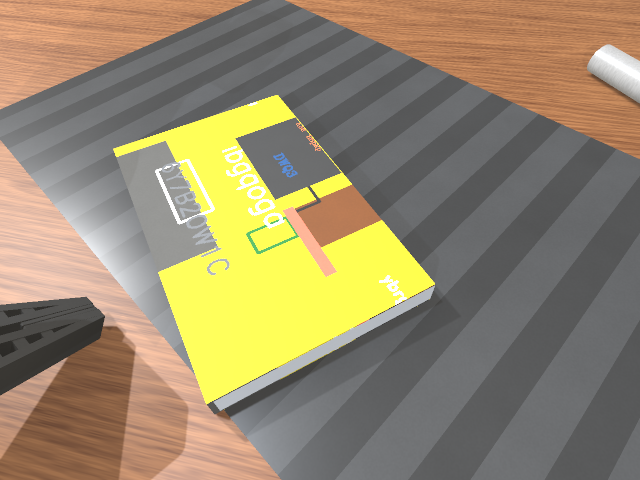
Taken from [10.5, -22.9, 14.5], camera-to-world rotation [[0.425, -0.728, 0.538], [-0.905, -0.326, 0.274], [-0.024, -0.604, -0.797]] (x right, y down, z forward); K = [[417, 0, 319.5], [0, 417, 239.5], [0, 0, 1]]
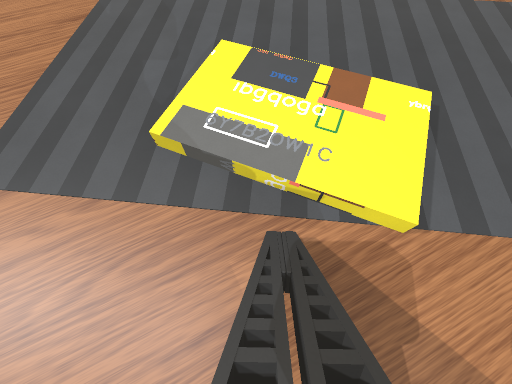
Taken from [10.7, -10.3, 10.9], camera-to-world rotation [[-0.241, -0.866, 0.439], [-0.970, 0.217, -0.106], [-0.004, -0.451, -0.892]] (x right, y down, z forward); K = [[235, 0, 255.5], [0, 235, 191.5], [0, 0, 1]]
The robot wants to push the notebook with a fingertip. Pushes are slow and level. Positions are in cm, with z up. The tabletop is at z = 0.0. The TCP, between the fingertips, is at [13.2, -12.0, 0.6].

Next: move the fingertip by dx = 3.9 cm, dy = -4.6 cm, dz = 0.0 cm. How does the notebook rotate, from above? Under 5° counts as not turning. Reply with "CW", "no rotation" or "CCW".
CCW

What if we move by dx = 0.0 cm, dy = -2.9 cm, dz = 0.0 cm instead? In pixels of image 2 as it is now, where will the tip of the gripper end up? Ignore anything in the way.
[341, 225]
